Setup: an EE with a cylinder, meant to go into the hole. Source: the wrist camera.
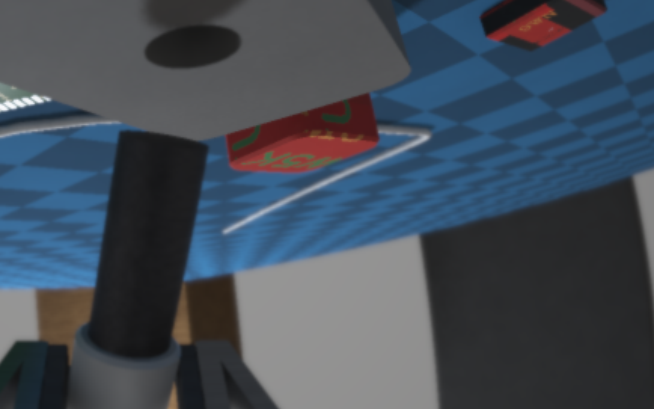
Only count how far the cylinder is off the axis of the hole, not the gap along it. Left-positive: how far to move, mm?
-3.5 mm

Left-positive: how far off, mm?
3.5 mm

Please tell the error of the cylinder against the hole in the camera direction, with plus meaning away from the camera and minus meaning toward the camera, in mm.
+1.0 mm

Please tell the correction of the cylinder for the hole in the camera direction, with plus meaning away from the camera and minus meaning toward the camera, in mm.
-1.0 mm

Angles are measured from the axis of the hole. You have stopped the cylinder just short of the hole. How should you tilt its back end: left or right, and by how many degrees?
Right, 17°

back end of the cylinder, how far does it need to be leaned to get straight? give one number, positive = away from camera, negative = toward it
-23°

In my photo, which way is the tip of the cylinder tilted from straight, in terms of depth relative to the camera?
Toward the camera
